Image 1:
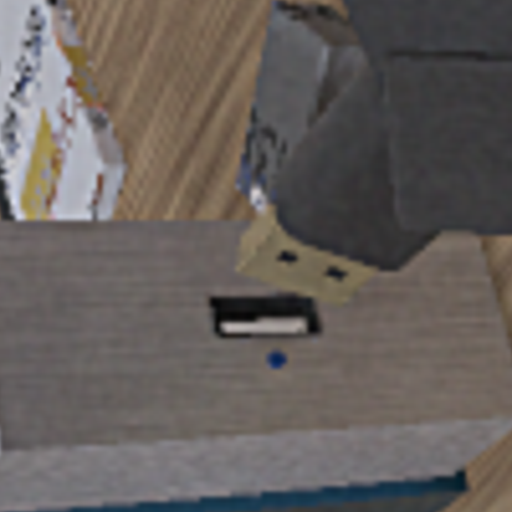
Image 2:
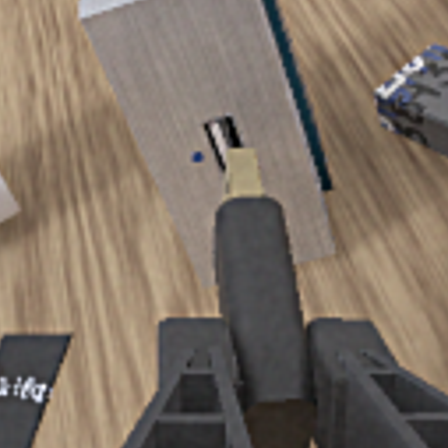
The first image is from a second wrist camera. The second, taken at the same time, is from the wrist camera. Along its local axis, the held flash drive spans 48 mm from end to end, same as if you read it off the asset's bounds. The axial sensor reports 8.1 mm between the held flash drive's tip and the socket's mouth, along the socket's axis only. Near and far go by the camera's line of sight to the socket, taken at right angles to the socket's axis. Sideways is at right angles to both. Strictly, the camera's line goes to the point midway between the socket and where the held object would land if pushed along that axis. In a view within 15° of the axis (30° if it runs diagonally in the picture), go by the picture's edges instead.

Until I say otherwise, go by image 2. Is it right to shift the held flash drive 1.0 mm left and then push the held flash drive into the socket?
No. Swing the held flash drive's back end 3° to the near side, pivoting on its tip. Turn it 20° counterclockwise, as seen from its back end. Then make that move, and slide it straight in.
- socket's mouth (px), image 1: x=266, y=315
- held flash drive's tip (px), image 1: x=290, y=272
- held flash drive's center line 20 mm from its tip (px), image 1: x=381, y=174
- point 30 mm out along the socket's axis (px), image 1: x=386, y=173
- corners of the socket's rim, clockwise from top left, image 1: x=208, y=297, x=312, y=294, x=322, y=334, x=217, y=338
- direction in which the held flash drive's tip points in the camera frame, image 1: [-0.50, 0.44, 0.75]
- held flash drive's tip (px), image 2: x=238, y=176
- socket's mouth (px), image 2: x=227, y=148
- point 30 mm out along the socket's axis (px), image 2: x=246, y=278
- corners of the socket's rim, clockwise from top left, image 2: x=202, y=123, x=231, y=115, x=252, y=171, x=224, y=179
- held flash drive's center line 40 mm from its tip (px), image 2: x=269, y=381
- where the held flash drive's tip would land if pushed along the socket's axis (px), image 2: x=233, y=145
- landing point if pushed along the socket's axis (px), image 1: x=262, y=307
